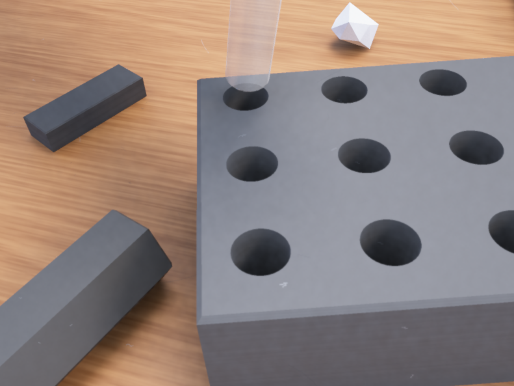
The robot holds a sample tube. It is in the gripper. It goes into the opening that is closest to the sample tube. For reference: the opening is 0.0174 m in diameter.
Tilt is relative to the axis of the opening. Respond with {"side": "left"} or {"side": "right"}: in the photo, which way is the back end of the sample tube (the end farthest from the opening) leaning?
{"side": "right"}
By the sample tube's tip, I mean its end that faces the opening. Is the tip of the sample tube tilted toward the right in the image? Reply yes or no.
no
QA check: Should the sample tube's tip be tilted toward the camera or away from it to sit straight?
The tip should be tilted 8° toward the camera.
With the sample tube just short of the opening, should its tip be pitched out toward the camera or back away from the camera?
Out toward the camera
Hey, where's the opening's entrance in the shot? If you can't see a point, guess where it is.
(245, 96)
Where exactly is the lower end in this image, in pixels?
(247, 77)
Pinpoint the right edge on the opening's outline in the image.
(268, 95)
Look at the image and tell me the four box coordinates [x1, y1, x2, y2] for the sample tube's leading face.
[227, 64, 266, 91]
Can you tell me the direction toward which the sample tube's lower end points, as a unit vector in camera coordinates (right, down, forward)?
[-0.08, 0.53, 0.84]
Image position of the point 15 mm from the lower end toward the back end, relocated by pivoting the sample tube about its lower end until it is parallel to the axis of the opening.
(245, 40)
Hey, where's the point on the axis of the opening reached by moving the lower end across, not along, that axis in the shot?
(244, 78)
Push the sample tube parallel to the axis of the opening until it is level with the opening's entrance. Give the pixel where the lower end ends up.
(247, 95)
